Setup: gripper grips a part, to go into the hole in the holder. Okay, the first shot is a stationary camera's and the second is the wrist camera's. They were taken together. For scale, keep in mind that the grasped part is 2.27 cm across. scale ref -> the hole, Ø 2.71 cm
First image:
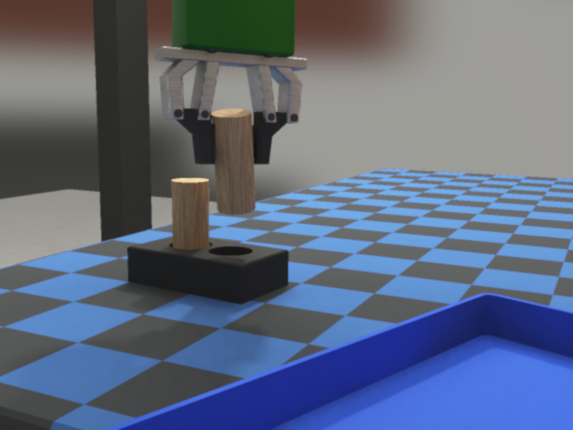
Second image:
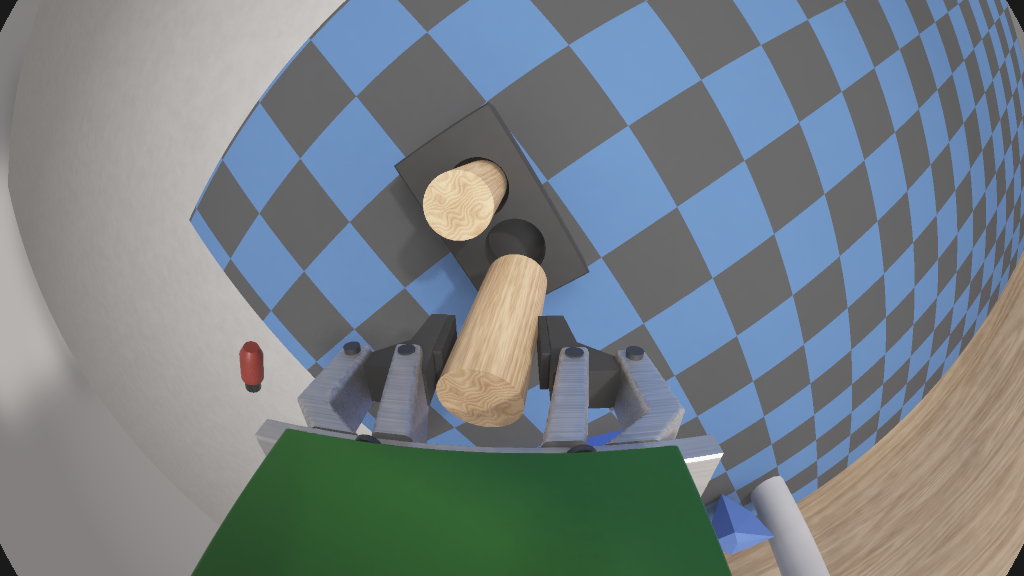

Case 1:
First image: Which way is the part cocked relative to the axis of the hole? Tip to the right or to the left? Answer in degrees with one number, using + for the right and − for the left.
+2.8
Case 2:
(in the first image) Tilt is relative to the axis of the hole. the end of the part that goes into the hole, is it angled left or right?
right
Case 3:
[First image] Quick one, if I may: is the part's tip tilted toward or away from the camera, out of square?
Away
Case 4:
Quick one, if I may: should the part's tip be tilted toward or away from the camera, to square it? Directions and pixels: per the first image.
Toward
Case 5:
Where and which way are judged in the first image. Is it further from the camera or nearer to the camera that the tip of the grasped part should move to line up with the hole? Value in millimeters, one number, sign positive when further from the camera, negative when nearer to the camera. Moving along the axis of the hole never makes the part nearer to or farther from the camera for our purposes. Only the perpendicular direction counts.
+3
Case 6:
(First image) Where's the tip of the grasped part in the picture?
[236, 208]
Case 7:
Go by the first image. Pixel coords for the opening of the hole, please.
[230, 250]
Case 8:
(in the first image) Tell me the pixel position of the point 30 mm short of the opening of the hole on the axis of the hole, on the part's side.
[230, 201]
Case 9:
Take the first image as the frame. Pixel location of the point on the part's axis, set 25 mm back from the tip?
[234, 167]
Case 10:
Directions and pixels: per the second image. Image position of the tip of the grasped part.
[516, 281]
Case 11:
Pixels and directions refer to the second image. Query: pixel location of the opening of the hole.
[515, 248]
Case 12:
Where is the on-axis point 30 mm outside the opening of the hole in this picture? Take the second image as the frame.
[511, 273]
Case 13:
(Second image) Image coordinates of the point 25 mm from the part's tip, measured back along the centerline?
[503, 322]
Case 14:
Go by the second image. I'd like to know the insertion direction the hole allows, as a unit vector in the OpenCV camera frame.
[0.06, -0.40, 0.92]
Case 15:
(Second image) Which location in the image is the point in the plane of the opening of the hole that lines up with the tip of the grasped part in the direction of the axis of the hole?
[519, 258]
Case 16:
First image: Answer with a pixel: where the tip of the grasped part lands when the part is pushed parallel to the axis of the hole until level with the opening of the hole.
[236, 252]
